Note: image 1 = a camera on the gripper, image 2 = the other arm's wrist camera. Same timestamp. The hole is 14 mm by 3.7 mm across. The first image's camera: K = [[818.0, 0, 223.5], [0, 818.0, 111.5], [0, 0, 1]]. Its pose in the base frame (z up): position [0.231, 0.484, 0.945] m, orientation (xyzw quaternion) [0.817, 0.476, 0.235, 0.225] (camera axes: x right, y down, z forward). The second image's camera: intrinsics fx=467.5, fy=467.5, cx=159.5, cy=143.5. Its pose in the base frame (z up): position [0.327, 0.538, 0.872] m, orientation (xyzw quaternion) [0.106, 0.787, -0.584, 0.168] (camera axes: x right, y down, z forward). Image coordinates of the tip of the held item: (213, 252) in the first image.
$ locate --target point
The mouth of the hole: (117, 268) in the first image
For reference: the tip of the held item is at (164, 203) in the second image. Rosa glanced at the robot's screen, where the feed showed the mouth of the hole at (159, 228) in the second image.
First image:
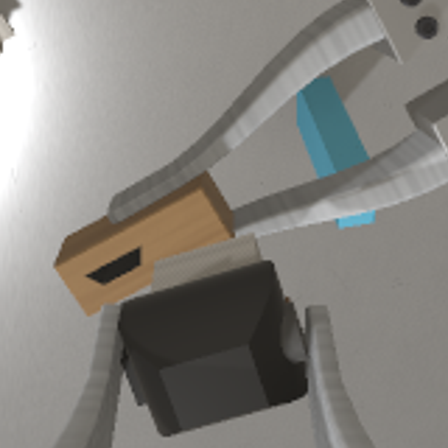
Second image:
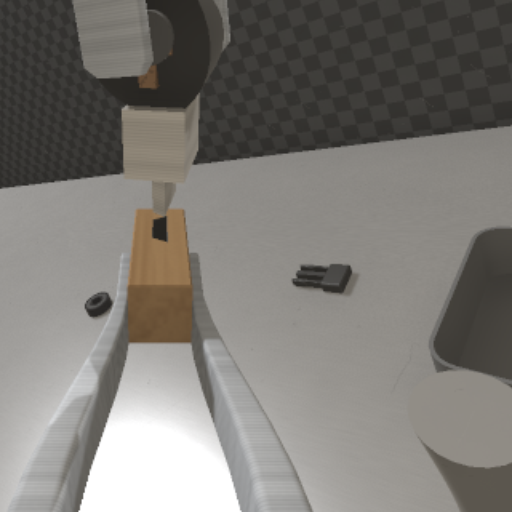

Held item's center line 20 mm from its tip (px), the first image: (213, 303)
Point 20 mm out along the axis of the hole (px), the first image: (105, 313)
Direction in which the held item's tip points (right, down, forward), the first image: [-0.02, -0.27, 0.96]
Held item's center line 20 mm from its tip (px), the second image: (163, 112)
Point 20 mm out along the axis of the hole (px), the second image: (159, 160)
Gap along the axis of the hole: 20.0 mm
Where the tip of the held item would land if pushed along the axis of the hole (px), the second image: (163, 283)
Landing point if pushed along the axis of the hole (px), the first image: (213, 212)

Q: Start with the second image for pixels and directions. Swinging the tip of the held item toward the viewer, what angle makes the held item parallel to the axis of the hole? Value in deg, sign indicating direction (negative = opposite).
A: 0

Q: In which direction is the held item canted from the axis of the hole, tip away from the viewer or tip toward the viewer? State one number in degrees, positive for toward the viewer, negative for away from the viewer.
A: 0

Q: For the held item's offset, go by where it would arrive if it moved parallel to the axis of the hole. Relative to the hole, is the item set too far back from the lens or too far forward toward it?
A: Too far forward toward the lens, 25.2 mm.

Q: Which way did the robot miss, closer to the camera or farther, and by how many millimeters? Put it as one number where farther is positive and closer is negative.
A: -25.2 mm

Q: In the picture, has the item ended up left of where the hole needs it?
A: No

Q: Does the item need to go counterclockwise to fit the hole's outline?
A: Yes

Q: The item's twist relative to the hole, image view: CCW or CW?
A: CW

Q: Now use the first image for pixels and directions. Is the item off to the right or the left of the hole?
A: It's off to the right.

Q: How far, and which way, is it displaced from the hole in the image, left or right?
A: 19.4 mm right
